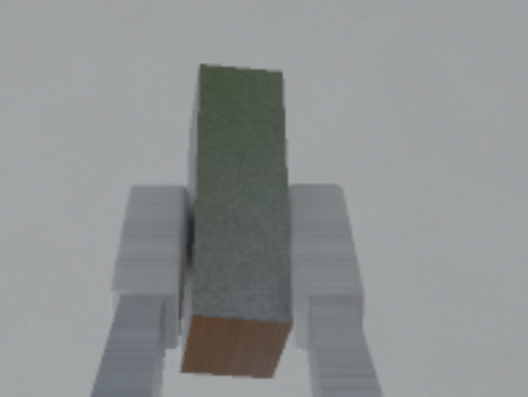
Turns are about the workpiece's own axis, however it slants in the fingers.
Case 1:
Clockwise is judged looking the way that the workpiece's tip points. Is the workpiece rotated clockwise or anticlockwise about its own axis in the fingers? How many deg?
Clockwise, 7.8°

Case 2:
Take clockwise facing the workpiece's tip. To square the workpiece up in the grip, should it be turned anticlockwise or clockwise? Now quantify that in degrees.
Clockwise, 7.8°

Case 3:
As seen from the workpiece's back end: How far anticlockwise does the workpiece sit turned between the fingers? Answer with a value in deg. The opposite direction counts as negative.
-7.8
